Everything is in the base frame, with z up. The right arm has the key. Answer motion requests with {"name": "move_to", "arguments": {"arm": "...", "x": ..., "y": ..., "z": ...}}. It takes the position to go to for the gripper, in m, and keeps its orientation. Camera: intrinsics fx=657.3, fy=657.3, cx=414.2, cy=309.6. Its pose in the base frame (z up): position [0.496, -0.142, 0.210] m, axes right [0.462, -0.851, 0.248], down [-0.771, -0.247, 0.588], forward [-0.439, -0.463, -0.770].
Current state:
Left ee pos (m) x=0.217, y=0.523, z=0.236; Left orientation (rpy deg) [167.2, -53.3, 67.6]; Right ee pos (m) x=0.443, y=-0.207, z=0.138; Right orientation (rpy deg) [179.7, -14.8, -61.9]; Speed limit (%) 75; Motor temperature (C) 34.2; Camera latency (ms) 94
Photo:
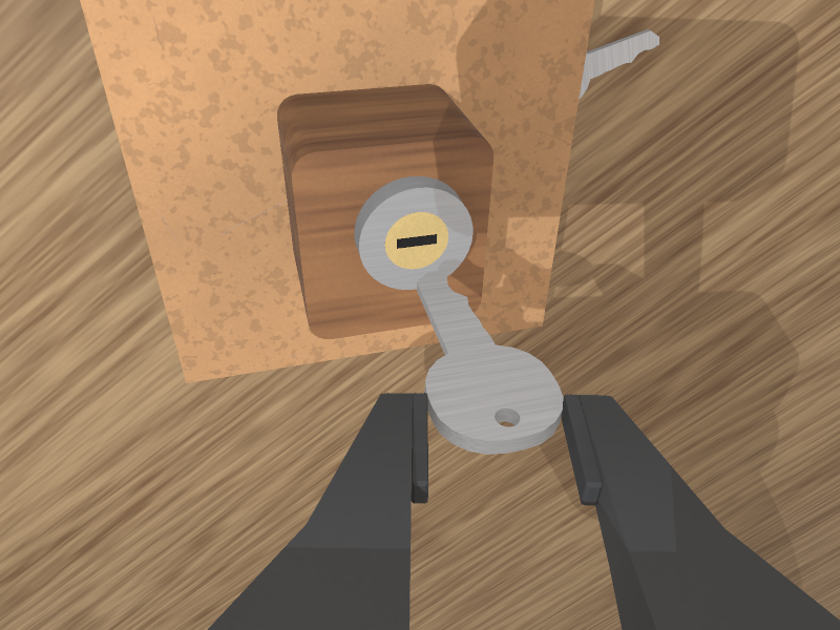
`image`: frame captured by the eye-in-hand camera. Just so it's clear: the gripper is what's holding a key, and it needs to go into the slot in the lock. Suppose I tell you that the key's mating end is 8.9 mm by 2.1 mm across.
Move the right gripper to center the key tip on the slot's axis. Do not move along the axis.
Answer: {"name": "move_to", "arguments": {"arm": "right", "x": 0.443, "y": -0.207, "z": 0.138}}
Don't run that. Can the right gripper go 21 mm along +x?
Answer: {"name": "move_to", "arguments": {"arm": "right", "x": 0.464, "y": -0.207, "z": 0.138}}
